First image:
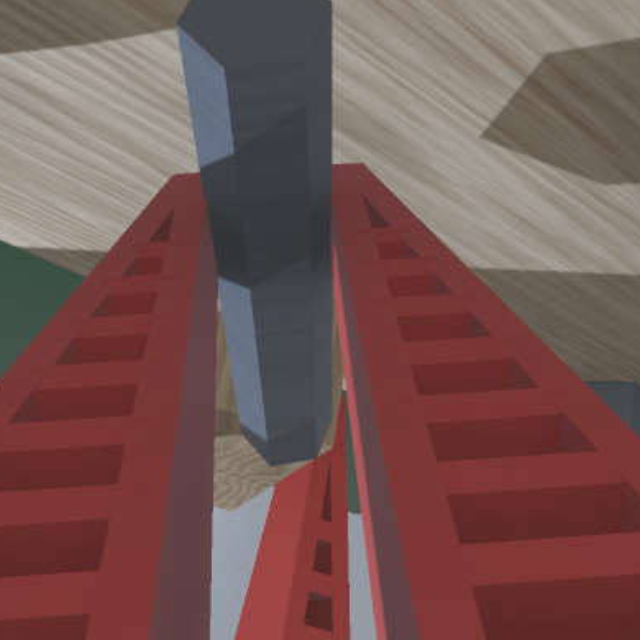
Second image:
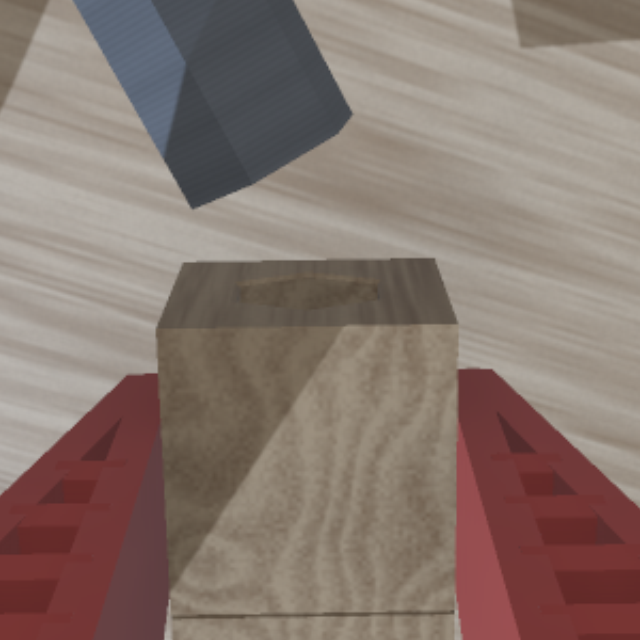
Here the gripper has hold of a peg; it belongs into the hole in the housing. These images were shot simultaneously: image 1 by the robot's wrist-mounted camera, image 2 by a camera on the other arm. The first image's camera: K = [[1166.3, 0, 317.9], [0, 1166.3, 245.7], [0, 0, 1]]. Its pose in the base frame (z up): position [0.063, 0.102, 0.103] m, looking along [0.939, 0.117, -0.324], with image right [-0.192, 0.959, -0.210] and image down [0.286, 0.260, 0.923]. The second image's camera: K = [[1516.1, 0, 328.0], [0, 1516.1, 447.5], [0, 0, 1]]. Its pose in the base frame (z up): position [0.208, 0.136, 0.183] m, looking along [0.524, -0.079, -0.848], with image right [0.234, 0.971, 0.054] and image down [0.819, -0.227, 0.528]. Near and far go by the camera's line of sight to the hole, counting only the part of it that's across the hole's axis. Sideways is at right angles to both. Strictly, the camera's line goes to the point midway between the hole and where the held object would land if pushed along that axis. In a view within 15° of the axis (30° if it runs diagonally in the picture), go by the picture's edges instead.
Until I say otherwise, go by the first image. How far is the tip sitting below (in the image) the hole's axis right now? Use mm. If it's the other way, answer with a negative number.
+10.2
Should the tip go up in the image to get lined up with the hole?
Yes
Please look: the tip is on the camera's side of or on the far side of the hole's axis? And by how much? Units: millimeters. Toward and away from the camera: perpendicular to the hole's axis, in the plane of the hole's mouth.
Camera's side, 17.2 mm
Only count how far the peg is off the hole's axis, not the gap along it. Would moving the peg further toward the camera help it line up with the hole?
No
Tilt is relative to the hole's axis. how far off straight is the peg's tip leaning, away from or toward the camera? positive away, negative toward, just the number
+17.1°
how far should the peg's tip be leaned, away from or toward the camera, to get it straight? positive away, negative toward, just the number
-17.1°
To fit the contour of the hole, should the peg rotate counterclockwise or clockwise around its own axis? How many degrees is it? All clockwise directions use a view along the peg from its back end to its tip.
Counterclockwise, 11.4°
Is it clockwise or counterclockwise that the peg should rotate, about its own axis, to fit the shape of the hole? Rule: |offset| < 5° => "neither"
Counterclockwise
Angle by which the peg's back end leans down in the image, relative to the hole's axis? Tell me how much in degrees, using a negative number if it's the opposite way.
-21.9
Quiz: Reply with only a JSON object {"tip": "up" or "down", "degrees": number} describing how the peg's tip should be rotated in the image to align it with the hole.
{"tip": "up", "degrees": 21.9}
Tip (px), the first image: (287, 425)
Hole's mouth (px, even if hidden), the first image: (281, 355)
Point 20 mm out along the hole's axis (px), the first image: (331, 314)
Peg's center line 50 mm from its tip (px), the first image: (274, 262)
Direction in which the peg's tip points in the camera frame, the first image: [0.01, 0.55, 0.84]
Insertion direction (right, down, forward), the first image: [-0.45, 0.42, 0.79]
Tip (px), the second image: (273, 161)
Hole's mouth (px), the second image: (308, 290)
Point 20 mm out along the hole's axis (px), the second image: (303, 72)
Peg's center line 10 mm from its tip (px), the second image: (210, 46)
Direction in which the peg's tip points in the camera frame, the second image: [0.48, 0.84, 0.28]
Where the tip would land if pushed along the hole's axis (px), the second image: (278, 344)
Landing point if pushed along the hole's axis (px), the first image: (250, 451)
